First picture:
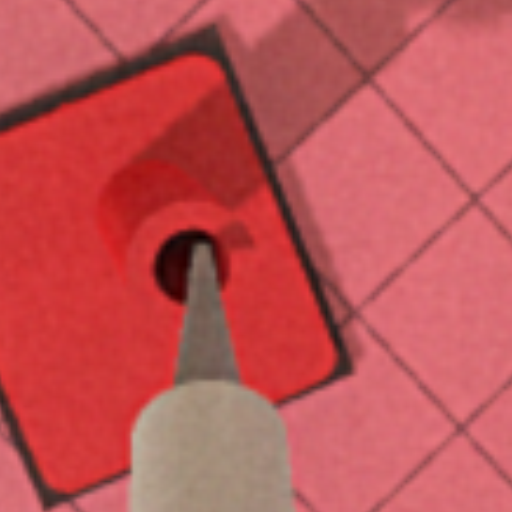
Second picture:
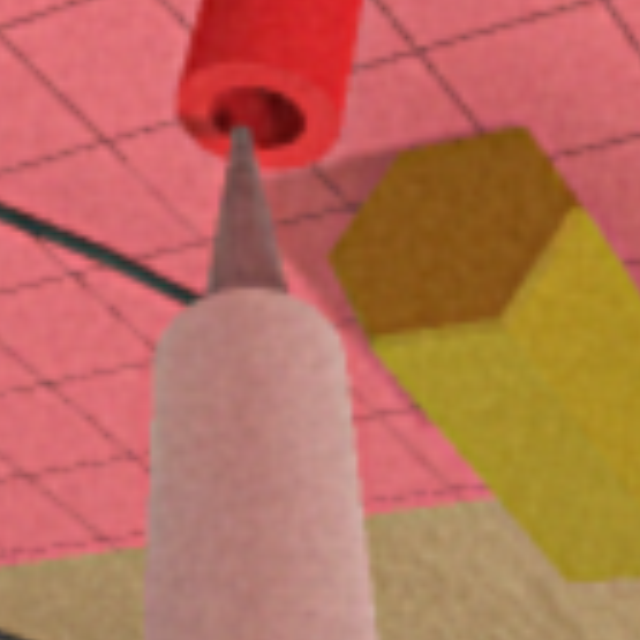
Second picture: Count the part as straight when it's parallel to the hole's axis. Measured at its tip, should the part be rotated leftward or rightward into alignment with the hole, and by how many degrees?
Rightward, 8°

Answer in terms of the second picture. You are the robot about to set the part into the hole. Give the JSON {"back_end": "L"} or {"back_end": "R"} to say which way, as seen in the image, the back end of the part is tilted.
{"back_end": "R"}

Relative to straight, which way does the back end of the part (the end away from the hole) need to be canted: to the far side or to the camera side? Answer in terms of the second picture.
Far side

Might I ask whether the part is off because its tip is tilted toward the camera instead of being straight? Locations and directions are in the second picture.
No

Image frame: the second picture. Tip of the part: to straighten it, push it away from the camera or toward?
Toward

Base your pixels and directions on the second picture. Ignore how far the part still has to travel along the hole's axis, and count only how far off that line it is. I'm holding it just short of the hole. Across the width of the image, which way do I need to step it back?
To the right.

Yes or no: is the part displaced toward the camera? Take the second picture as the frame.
No

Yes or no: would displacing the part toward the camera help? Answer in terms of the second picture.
Yes
